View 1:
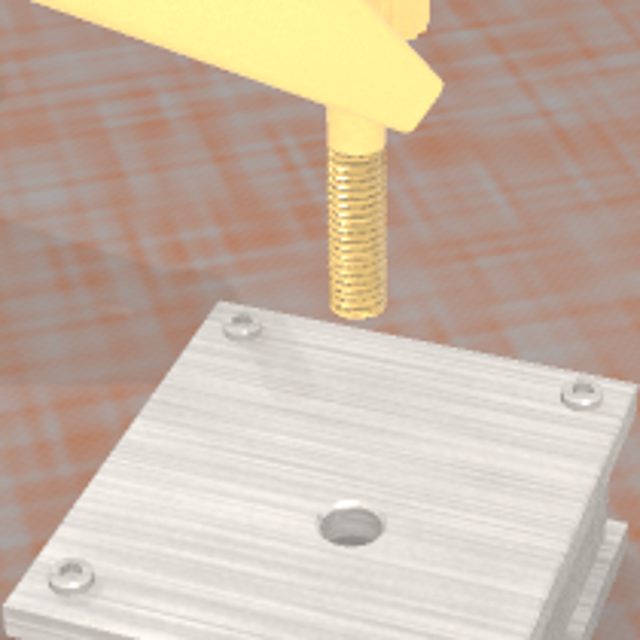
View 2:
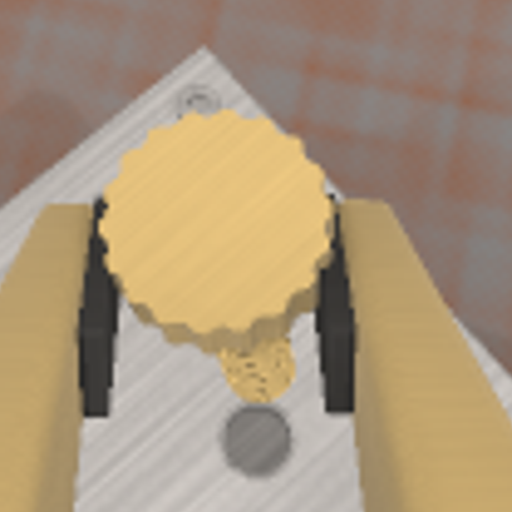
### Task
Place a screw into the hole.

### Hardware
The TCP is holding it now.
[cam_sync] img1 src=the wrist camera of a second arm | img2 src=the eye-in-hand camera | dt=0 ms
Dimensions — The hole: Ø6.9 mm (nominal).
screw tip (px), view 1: (357, 306)
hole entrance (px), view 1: (351, 523)
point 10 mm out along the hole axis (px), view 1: (350, 451)
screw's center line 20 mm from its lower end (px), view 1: (356, 129)
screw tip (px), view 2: (259, 368)
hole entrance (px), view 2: (257, 438)
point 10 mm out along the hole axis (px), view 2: (260, 421)
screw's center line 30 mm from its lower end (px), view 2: (224, 250)
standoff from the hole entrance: 28 mm
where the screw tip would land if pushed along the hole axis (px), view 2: (252, 425)
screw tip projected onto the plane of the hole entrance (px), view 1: (359, 517)
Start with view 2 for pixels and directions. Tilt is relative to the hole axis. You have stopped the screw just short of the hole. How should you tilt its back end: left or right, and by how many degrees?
Right, 6°
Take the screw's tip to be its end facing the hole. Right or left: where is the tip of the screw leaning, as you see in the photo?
right
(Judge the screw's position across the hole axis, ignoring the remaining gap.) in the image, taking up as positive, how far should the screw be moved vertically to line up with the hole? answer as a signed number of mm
-1 mm
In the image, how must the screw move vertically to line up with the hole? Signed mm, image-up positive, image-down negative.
-1 mm
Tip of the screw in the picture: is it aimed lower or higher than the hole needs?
lower
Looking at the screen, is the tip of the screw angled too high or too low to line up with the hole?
Too low
